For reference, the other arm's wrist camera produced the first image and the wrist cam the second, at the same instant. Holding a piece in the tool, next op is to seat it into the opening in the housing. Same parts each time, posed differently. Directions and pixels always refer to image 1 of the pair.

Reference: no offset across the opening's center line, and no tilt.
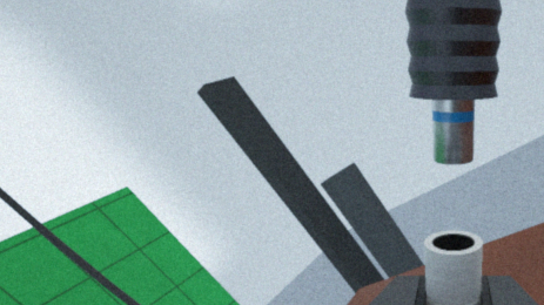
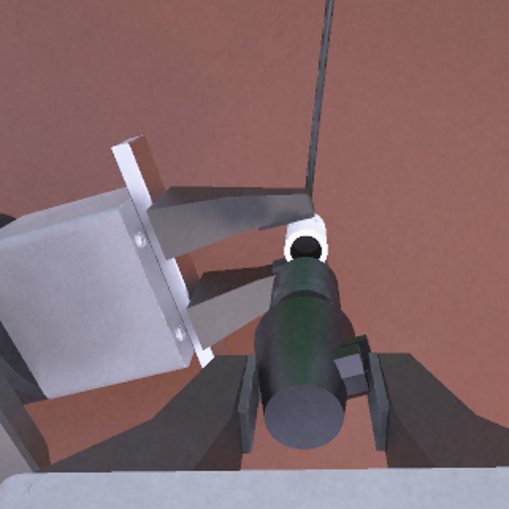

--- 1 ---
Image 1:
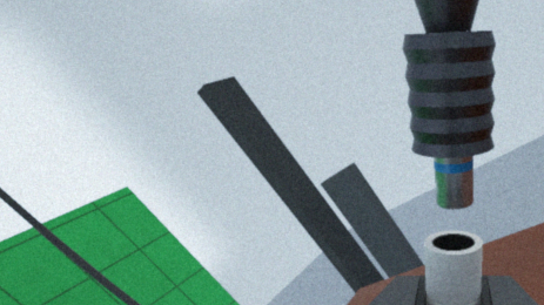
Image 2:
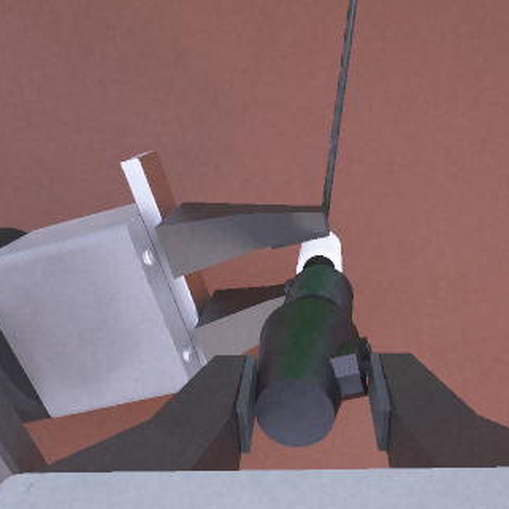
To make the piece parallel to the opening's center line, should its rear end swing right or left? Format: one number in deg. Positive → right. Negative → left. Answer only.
2

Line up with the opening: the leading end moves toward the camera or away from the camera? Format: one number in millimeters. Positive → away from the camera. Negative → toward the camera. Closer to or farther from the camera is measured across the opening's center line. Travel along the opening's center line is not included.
-1.6

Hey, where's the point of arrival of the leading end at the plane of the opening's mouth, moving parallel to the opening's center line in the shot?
[455, 239]
